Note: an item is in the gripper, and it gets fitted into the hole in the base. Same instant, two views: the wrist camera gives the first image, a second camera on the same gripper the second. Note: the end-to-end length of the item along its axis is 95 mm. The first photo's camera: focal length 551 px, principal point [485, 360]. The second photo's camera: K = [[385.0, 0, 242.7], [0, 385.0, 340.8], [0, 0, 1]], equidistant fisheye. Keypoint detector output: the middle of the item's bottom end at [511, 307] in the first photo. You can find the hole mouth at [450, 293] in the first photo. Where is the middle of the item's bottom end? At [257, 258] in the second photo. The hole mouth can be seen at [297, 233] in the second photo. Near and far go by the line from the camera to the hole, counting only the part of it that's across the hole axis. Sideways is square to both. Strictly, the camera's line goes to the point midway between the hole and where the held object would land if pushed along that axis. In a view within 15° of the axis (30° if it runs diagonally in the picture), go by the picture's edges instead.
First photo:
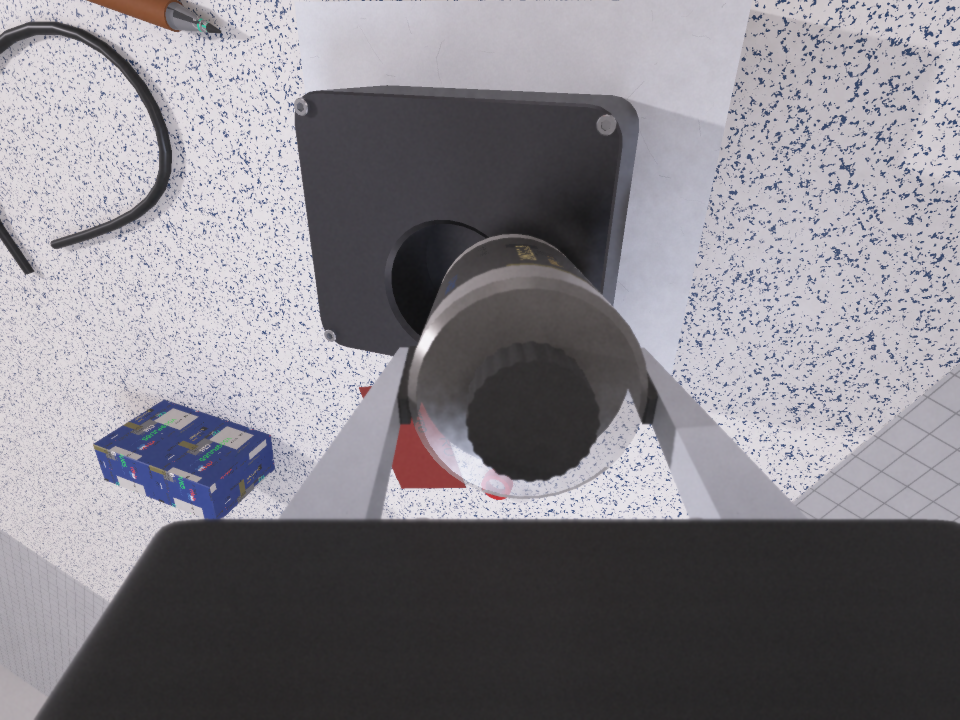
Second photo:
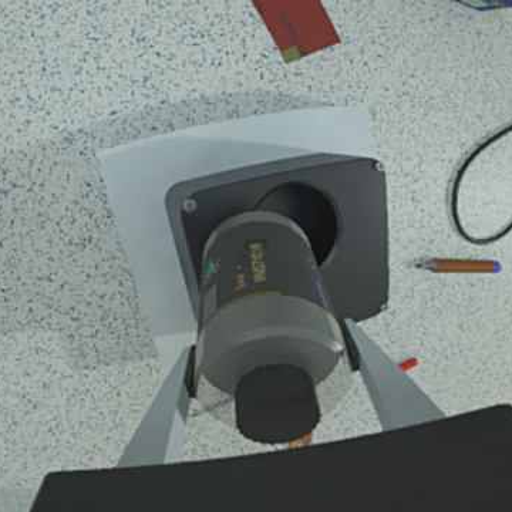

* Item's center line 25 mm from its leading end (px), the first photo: [514, 326]
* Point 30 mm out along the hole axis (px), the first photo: [416, 323]
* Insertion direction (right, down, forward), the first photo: [0.33, -0.45, 0.83]
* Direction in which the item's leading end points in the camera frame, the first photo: [0.00, -0.32, 0.95]
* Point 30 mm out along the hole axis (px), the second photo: [326, 248]
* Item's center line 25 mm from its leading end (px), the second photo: [261, 287]
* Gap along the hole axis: 11.4 mm
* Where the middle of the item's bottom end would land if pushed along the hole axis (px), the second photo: [249, 252]
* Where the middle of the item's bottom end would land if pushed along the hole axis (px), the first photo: [520, 296]
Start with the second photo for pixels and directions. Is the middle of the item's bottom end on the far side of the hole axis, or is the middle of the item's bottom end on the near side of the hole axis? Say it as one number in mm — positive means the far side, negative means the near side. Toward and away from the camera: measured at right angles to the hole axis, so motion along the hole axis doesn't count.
-18.5
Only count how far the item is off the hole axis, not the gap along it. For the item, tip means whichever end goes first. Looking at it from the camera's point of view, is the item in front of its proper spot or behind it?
front
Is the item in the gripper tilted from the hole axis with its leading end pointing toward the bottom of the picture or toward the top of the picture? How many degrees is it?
Up, 20°
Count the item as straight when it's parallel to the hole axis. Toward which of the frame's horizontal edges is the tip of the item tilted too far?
Toward the top edge
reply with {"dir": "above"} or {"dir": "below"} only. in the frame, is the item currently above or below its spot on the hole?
{"dir": "below"}
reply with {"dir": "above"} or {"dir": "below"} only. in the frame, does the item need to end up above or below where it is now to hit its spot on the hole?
{"dir": "above"}
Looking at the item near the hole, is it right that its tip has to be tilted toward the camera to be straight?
Yes
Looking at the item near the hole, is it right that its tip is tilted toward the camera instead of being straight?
No
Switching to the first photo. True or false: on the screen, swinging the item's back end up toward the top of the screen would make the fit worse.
True
